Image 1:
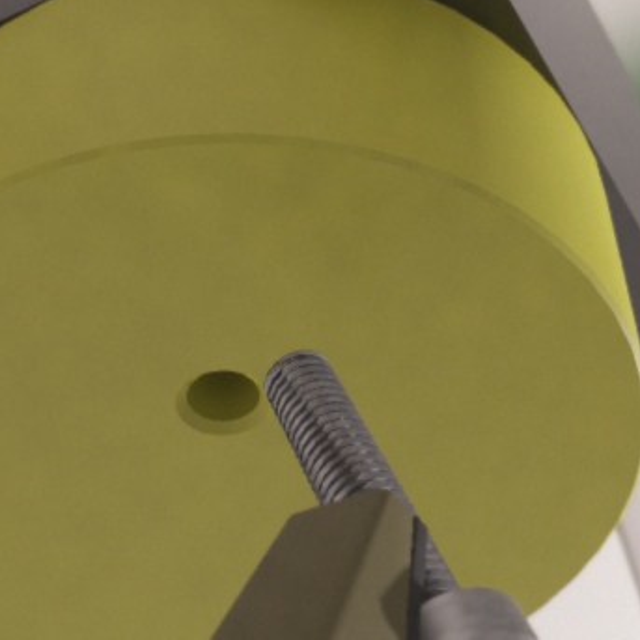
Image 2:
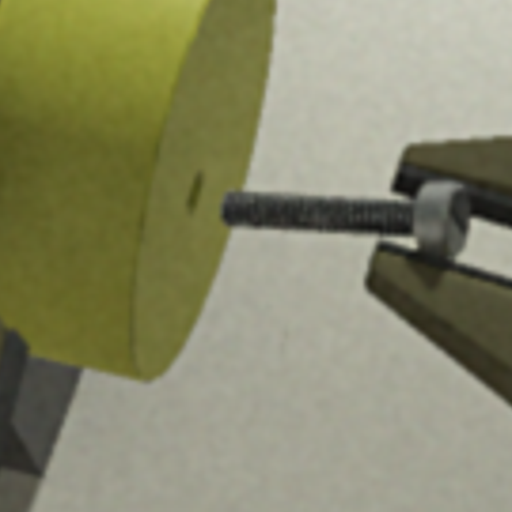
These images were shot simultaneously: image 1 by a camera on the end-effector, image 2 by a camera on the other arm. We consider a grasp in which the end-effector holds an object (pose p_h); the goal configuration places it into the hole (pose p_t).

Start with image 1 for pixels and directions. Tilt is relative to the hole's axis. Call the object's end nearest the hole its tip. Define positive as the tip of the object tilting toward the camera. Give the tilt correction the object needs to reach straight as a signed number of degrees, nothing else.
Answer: 11
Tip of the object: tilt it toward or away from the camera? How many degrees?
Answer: Toward, 11°
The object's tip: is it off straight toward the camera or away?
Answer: Away, by 11°.
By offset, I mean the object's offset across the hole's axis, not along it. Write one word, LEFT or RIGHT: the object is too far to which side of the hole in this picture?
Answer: RIGHT
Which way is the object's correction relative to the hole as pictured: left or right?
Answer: Left
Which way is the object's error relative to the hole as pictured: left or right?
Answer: Right
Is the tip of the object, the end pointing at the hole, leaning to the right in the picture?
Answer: No
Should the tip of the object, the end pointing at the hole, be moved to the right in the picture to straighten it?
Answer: Yes
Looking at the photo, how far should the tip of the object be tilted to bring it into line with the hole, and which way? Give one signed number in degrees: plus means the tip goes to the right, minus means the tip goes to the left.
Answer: 18°
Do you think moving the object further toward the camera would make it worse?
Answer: Yes
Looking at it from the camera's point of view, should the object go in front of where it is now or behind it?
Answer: behind
